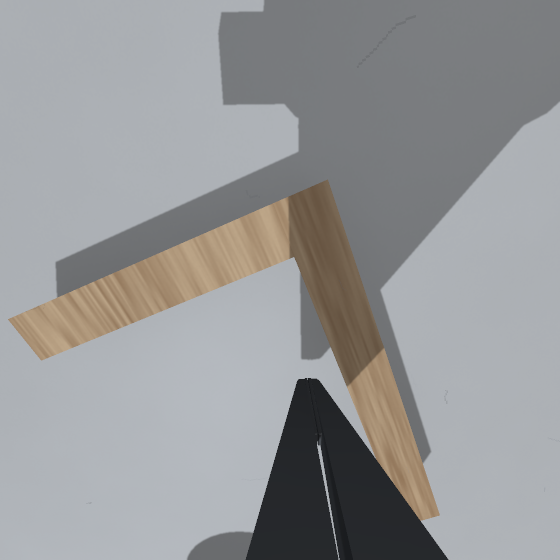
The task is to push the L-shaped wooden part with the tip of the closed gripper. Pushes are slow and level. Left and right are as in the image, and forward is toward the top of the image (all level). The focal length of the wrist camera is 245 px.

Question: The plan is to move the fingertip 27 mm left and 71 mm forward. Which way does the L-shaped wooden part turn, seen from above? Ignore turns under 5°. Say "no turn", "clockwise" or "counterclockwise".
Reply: no turn

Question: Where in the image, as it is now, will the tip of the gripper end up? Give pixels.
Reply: [218, 169]

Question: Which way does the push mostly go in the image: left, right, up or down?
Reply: up

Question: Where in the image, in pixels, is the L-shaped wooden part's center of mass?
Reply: [293, 342]
